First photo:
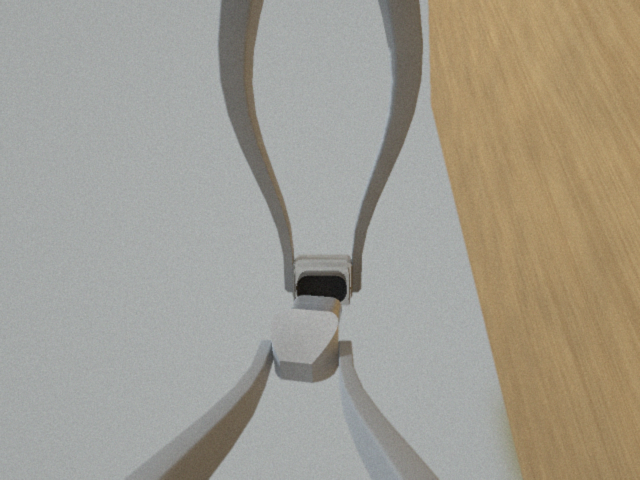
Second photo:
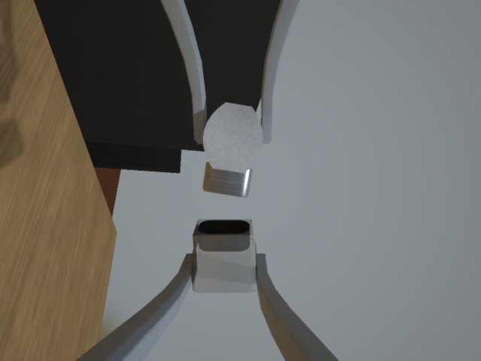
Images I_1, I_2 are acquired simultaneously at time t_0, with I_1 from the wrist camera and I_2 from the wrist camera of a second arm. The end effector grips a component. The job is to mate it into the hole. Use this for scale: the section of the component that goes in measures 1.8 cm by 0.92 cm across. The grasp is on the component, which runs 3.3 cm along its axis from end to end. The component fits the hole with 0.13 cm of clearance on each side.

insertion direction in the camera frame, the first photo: [0.01, -0.21, 0.98]
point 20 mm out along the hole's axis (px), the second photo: (222, 178)

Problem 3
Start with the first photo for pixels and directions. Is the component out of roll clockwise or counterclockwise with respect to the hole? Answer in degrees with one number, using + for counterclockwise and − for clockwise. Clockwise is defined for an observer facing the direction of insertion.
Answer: 0
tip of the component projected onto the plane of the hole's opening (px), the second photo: (226, 224)

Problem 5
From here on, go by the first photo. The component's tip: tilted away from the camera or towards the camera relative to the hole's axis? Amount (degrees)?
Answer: towards, 15°

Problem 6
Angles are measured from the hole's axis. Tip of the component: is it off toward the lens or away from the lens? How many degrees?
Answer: Toward the lens, 15°
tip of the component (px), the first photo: (318, 306)
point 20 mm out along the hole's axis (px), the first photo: (319, 307)
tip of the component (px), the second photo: (225, 193)

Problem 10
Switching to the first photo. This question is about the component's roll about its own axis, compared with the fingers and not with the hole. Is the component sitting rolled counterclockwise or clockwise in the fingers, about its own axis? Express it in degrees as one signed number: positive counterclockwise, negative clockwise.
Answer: +1

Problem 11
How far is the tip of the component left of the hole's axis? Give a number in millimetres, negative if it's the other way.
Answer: +0.6
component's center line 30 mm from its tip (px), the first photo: (299, 363)

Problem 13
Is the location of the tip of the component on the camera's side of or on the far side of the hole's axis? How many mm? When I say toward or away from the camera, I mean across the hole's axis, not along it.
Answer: far side, 1.9 mm

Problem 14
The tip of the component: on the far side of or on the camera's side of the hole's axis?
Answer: far side
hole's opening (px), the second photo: (223, 226)

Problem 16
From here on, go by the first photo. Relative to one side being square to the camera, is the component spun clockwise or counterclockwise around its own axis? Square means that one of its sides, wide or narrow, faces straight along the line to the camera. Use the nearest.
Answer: counterclockwise
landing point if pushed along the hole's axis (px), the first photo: (319, 293)
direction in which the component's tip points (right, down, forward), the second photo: [-0.16, 0.98, 0.08]
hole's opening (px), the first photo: (321, 289)
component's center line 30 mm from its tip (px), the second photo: (237, 115)

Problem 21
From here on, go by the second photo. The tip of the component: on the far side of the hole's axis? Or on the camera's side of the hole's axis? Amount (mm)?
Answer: far side, 1.8 mm

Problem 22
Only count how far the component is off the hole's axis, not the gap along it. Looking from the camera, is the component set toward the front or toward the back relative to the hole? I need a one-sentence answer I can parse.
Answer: It is set toward the back.

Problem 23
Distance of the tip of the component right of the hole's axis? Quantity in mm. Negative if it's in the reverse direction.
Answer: +0.9
